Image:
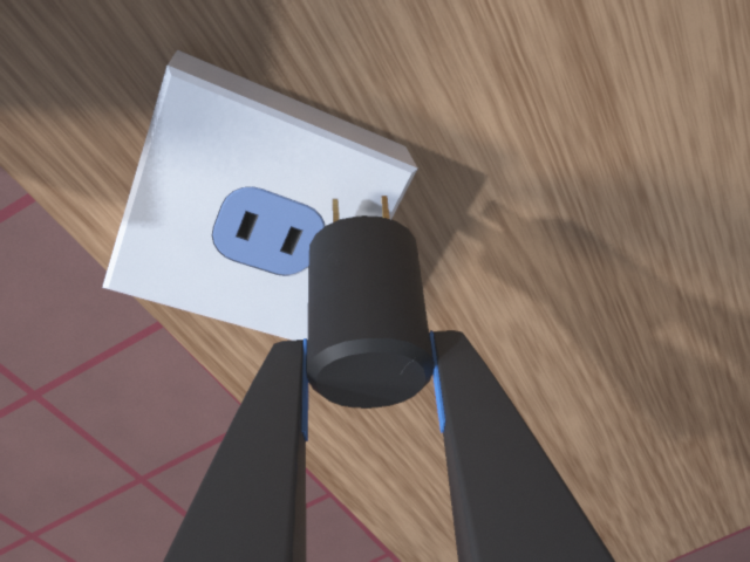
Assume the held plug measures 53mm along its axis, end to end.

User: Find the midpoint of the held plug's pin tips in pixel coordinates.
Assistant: [360, 204]
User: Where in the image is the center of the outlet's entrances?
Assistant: [269, 233]
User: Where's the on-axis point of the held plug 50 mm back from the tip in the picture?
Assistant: [370, 370]
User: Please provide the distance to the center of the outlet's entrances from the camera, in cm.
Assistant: 16.7 cm
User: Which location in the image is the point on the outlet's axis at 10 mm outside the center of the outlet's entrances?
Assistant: [269, 251]
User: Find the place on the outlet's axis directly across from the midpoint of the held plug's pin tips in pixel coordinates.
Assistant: [269, 242]
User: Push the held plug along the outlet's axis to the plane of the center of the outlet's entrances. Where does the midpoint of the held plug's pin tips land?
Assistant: [357, 196]
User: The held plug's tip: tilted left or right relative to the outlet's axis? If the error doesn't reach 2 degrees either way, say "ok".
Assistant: right
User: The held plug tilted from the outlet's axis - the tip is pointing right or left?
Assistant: right
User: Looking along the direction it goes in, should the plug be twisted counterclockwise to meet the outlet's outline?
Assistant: No.
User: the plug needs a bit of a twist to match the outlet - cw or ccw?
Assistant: cw
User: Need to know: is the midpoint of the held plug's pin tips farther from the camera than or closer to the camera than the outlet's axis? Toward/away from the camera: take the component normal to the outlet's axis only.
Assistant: closer
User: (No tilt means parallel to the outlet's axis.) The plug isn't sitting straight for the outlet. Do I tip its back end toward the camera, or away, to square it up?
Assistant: Toward
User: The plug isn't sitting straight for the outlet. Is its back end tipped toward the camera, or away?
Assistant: Away
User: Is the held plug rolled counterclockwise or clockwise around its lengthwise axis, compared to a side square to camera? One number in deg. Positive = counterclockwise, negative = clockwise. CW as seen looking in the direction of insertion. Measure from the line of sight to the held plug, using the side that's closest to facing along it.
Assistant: 0.0
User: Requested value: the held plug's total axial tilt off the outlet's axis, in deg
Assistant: 19.3 degrees
